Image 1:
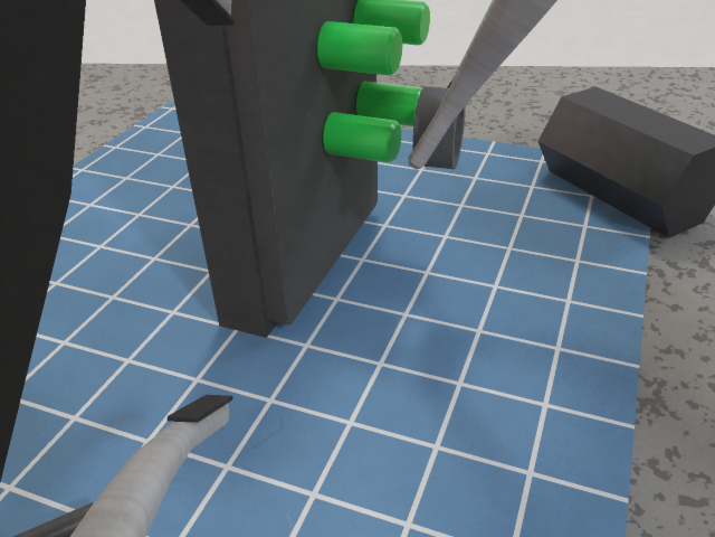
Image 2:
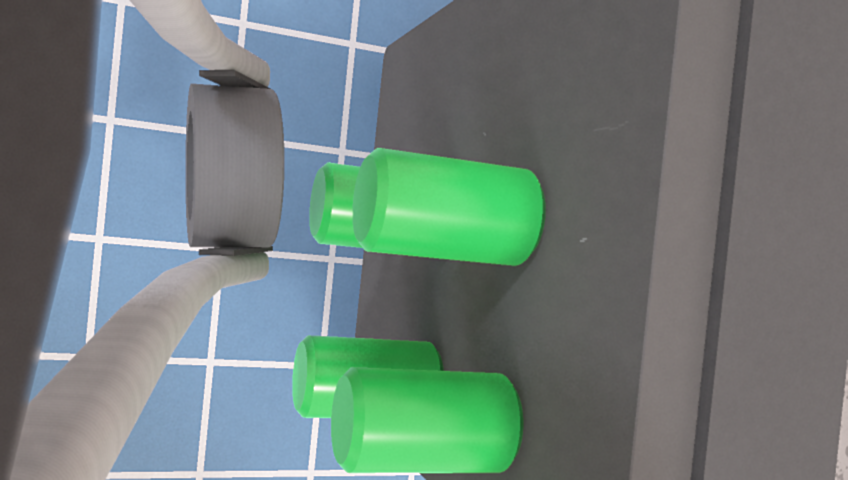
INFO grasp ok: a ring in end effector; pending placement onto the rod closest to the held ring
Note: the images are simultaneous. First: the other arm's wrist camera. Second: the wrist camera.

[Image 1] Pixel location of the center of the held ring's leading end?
[420, 126]
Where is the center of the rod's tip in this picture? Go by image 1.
[396, 142]
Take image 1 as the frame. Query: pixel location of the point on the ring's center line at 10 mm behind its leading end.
[454, 129]
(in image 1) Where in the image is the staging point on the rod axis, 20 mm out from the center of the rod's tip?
[457, 151]
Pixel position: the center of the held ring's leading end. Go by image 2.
[270, 168]
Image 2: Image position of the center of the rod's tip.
[317, 202]
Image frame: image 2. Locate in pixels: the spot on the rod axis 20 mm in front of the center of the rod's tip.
[189, 187]
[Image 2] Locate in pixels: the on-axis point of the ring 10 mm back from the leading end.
[200, 166]
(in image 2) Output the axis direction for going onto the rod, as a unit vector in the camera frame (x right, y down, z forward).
[0.94, 0.09, 0.34]
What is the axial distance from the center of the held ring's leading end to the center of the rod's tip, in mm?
9.1
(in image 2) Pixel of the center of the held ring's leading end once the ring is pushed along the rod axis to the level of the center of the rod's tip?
[331, 176]
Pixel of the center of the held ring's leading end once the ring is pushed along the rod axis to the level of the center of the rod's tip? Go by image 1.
[392, 122]
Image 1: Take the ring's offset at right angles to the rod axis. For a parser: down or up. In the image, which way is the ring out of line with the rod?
up
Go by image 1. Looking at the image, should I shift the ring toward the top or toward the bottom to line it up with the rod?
Shift it toward the bottom of the image.
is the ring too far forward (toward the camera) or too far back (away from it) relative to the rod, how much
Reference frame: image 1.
too far forward, 7.0 mm
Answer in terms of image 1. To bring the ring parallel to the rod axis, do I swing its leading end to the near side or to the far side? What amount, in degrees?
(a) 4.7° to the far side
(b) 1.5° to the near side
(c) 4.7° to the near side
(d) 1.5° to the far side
a
